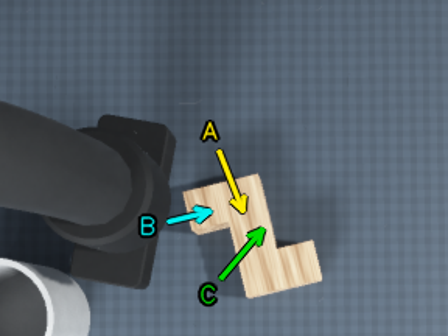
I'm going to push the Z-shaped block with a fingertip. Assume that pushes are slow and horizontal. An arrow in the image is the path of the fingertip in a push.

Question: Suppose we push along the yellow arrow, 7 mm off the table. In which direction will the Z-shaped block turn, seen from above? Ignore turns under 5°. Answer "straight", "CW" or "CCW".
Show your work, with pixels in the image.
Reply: The push goes from (219, 151) to (242, 210).
In the image, it goes mostly down.
The center of mass is at (254, 237).
The push's line passes through the center of mass.
Pushing down, through the center of mass, slides it with almost no turn.
Answer: straight
